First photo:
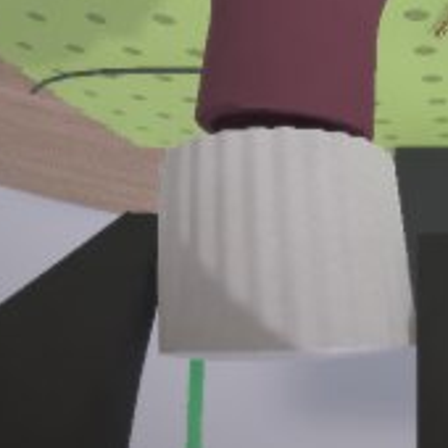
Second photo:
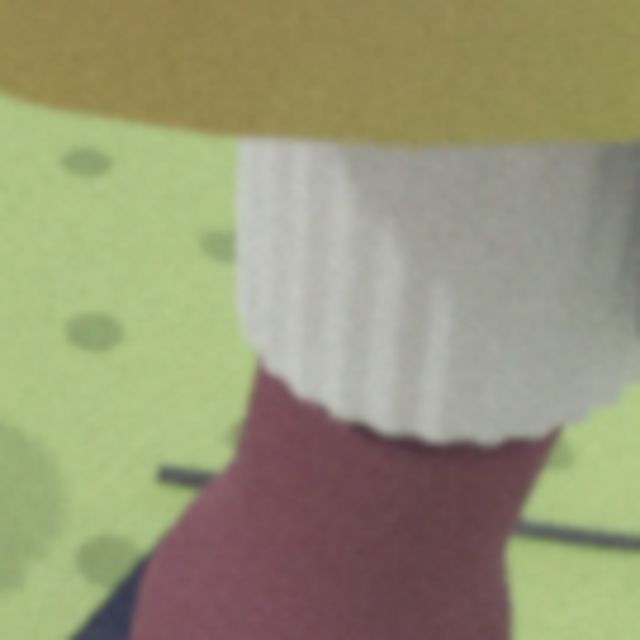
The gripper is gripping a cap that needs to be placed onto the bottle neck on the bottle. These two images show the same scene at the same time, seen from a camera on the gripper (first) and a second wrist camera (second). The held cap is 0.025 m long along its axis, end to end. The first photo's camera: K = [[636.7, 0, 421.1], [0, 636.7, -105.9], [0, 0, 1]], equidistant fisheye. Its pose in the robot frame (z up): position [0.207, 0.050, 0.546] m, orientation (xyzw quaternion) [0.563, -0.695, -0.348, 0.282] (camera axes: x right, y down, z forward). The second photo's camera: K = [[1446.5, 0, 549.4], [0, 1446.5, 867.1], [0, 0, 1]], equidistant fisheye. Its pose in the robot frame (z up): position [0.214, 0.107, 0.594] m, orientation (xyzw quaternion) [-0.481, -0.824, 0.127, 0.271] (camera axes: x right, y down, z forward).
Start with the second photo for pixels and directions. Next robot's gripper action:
Tilt the cap's tail end 10 degrees right, pivoting on its leading end. Then push it straight on.
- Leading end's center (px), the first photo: (277, 171)
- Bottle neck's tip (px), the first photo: (283, 134)
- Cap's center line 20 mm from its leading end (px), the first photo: (286, 319)
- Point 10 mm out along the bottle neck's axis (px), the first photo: (277, 206)
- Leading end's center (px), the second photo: (449, 299)
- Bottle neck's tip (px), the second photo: (425, 347)
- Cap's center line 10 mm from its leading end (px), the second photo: (465, 188)
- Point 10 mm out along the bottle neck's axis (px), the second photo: (463, 246)
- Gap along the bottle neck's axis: 5.2 mm
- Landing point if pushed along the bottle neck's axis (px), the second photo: (430, 350)
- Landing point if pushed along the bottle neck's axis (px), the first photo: (280, 134)
